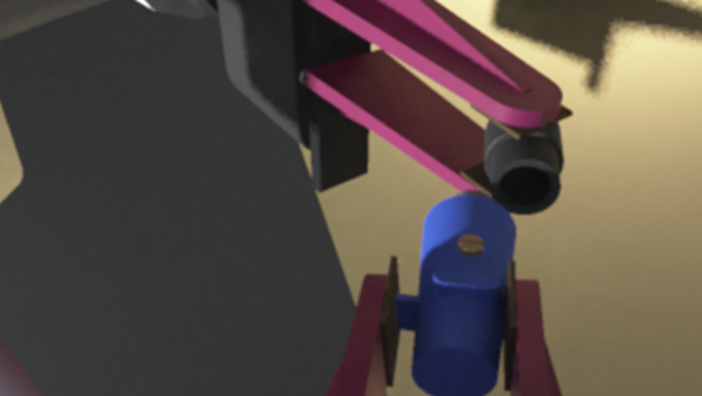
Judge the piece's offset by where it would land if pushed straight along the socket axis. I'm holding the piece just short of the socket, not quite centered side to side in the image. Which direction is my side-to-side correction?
Rightward.

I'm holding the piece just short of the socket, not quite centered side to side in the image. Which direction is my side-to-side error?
Leftward.

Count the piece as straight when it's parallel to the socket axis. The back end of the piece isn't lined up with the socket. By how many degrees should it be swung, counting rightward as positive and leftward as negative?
+2°

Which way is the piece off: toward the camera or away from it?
Away from the camera, 4 mm.

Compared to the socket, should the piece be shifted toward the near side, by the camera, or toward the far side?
Toward the near side, 4 mm.

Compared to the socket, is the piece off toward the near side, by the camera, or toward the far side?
Toward the far side, 4 mm.
